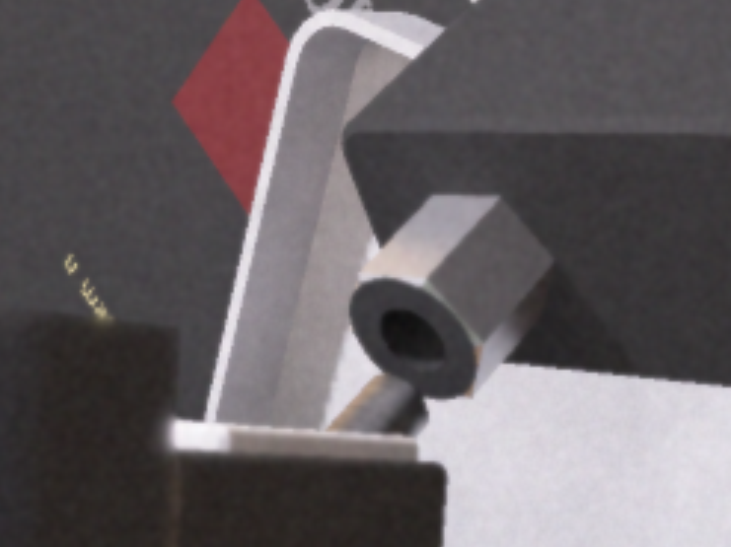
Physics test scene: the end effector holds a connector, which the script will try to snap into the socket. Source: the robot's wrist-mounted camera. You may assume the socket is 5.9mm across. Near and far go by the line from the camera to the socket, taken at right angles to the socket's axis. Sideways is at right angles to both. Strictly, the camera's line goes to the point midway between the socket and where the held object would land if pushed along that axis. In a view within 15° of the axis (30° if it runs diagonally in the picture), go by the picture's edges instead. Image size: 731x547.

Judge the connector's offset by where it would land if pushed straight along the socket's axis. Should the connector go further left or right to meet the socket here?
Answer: left
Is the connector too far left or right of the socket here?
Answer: right
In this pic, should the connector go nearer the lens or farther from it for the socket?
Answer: Nearer
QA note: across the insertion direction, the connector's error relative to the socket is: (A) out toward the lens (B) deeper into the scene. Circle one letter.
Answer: B
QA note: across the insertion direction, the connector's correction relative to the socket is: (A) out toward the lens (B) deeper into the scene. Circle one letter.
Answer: A
